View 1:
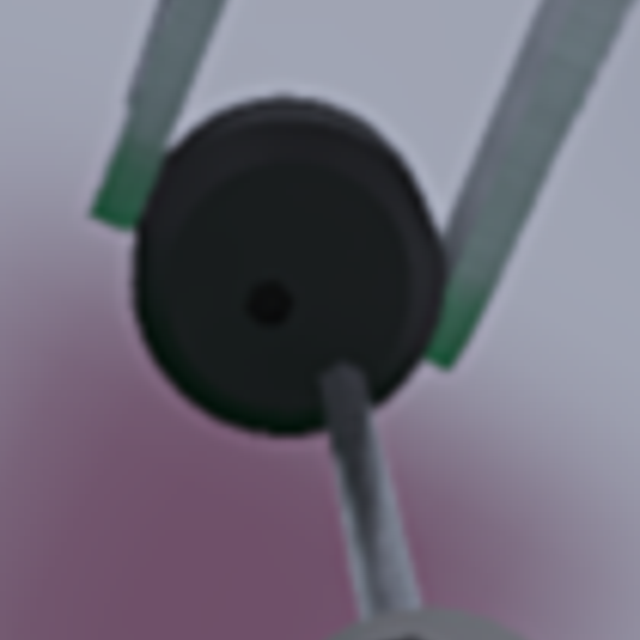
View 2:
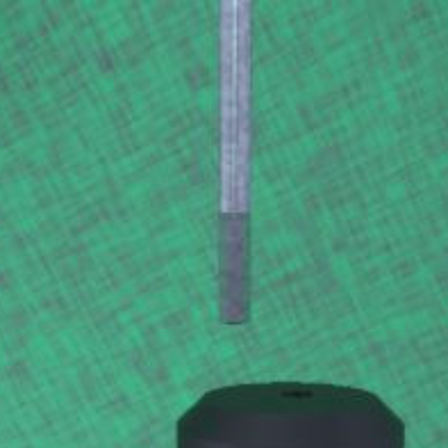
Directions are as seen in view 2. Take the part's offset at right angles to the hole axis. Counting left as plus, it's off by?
6.1 mm
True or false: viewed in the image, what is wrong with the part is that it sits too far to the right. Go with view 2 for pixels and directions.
False
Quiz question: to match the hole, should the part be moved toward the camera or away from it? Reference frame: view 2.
Toward it
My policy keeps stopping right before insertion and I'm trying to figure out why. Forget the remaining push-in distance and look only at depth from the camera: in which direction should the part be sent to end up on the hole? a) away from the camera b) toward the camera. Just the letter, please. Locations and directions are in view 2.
b
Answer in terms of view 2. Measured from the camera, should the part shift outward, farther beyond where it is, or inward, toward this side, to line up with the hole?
Inward
